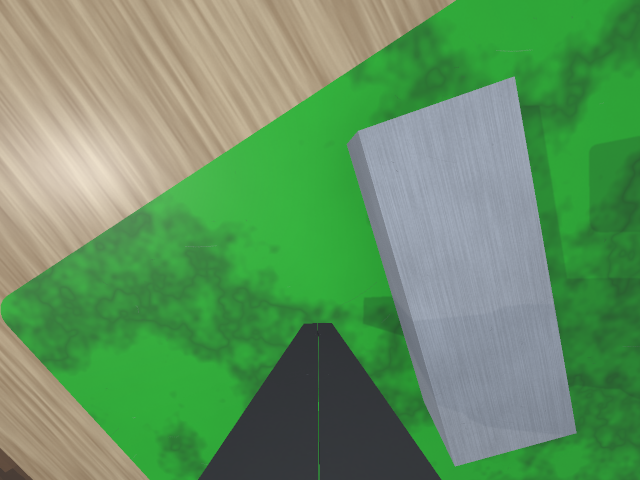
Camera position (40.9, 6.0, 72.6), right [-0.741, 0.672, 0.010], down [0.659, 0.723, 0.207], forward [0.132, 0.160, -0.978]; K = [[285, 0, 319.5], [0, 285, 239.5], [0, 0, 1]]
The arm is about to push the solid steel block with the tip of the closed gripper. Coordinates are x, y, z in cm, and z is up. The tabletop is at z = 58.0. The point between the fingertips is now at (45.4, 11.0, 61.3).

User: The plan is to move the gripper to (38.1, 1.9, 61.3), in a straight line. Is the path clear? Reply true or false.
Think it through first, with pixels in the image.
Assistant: Path of the gripper's tip: (318, 337) to (297, 39)
Height above the table: 3.3 cm to 3.3 cm
Nothing is in the way.
Answer: true
